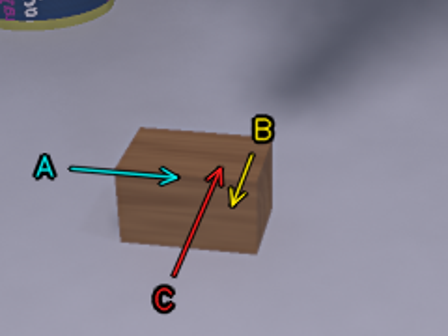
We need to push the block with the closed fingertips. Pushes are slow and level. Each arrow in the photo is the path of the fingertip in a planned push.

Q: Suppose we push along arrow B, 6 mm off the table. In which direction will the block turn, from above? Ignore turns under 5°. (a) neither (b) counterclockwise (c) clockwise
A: c
